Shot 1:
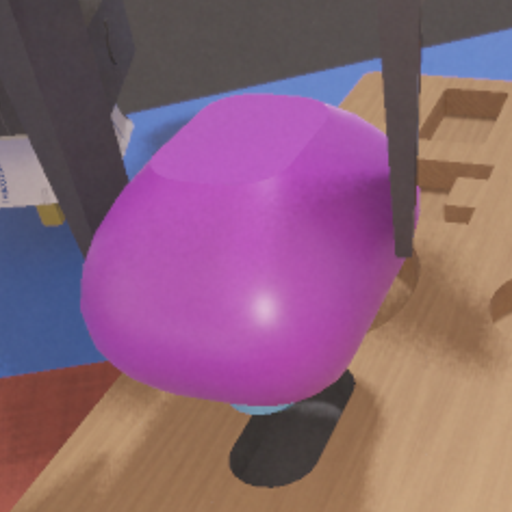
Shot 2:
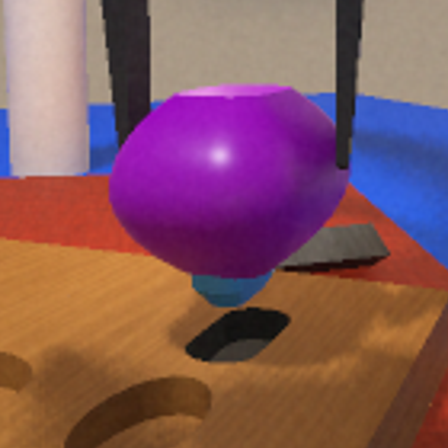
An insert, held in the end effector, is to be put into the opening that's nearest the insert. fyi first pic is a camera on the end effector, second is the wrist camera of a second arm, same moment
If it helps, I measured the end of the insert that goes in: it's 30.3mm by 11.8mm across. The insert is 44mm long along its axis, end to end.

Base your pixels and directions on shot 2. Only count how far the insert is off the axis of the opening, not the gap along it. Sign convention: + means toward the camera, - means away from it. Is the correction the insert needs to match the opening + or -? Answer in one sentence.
The correction is -.
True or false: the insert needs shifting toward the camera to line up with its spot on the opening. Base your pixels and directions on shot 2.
False
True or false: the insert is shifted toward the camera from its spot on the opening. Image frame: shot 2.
True
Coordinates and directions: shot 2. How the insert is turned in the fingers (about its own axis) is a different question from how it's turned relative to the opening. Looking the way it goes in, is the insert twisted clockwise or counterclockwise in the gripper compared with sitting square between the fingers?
It's twisted clockwise in the gripper.
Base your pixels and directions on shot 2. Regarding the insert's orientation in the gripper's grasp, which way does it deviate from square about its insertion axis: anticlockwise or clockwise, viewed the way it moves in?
Clockwise
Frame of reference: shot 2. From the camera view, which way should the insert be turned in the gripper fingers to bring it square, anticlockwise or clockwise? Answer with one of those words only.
anticlockwise
